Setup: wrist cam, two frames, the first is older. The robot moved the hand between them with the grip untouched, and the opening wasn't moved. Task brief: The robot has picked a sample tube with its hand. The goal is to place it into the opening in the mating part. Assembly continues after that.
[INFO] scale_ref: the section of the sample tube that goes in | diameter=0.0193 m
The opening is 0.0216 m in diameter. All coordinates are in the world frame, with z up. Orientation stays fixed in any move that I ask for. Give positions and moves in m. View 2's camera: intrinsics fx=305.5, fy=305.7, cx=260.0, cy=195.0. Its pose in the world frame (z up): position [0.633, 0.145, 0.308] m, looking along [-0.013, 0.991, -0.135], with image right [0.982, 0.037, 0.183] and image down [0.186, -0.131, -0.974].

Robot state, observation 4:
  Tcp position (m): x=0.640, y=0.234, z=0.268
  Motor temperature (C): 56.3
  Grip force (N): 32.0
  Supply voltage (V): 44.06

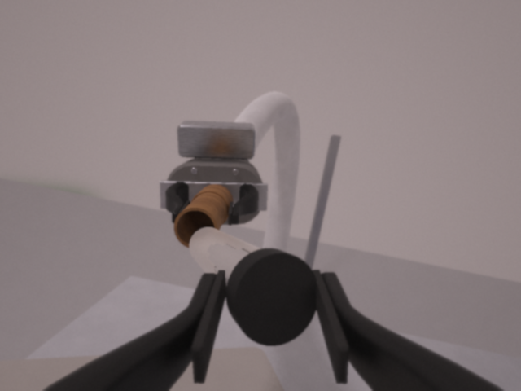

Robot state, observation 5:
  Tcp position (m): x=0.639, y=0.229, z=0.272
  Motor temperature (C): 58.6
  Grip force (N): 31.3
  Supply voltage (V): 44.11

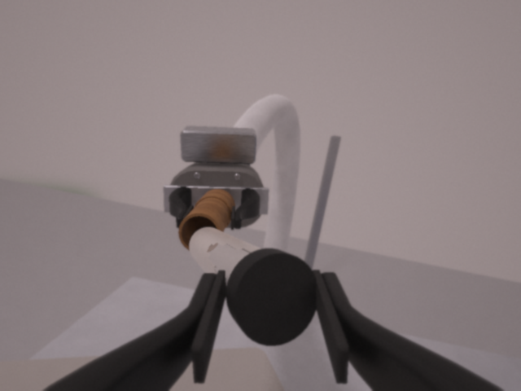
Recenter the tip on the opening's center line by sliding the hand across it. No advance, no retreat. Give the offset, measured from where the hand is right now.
x=-0.008, y=0.000, z=-0.001
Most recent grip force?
31.3 N
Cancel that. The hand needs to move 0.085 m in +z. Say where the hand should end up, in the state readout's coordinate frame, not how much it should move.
x=0.639, y=0.229, z=0.357
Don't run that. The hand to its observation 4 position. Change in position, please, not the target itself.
x=0.001, y=0.005, z=-0.004
